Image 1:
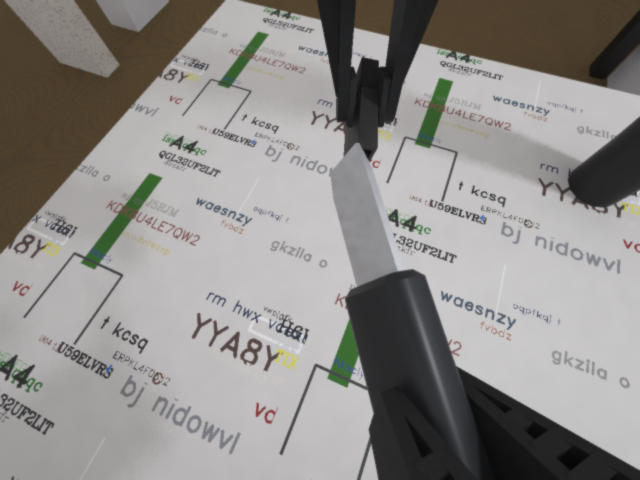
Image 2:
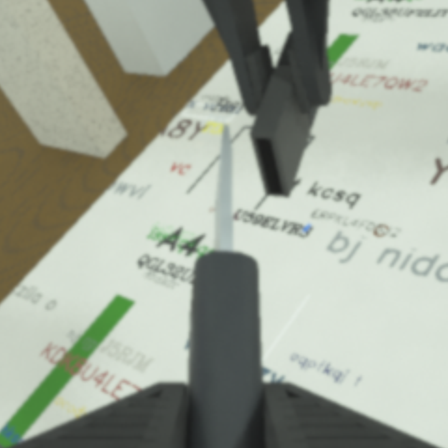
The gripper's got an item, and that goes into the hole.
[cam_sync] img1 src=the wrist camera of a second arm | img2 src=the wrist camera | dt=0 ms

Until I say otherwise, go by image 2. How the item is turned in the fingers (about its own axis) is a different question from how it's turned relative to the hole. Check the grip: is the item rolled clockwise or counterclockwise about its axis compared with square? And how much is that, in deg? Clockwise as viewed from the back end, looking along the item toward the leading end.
Clockwise, 4.8°
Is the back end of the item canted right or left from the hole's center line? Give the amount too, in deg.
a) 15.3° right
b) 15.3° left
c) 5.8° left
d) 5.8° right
a
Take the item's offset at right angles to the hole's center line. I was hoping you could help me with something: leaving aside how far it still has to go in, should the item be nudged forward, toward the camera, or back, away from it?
back
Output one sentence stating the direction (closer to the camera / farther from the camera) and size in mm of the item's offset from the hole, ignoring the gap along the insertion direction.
The item is 6.1 mm closer to the camera.
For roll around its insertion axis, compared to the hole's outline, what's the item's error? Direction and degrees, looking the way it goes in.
Clockwise 17.3°
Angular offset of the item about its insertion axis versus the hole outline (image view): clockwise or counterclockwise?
clockwise
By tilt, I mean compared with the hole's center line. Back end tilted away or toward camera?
toward
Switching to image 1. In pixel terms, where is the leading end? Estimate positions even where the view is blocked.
x=343, y=159
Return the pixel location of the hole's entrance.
x=358, y=166
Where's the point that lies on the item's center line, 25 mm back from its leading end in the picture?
x=368, y=242
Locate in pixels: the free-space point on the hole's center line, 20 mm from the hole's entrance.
x=355, y=223
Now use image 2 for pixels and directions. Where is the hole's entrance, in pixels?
x=269, y=167
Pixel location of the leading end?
x=223, y=150
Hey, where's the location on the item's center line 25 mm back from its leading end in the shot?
x=222, y=242
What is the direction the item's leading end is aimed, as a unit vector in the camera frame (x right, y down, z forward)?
[0.00, -0.78, 0.62]
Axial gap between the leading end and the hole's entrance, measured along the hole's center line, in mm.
5.4 mm
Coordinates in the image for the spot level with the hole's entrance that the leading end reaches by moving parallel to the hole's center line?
x=230, y=132
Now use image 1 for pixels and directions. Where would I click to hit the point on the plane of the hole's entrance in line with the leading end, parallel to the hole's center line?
x=344, y=142
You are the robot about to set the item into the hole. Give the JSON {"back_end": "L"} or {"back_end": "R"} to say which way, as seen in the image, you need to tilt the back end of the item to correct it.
{"back_end": "L"}
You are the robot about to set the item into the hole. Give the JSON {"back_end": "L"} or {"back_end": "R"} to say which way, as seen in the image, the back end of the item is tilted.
{"back_end": "R"}
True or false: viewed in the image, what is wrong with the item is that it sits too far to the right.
False
